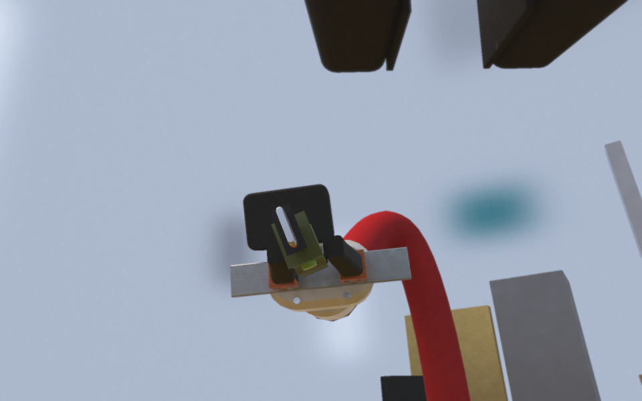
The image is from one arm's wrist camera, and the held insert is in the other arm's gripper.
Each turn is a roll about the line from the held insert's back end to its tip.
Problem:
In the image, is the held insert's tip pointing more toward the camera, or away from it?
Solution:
Toward

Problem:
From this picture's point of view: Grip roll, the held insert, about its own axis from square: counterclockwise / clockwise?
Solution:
Counterclockwise

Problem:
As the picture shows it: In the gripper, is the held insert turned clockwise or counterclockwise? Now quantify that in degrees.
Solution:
17° counterclockwise

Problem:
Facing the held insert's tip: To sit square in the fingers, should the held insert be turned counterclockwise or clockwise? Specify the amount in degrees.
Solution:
17° clockwise

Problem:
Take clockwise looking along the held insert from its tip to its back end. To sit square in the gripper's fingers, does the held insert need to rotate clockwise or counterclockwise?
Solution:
Clockwise
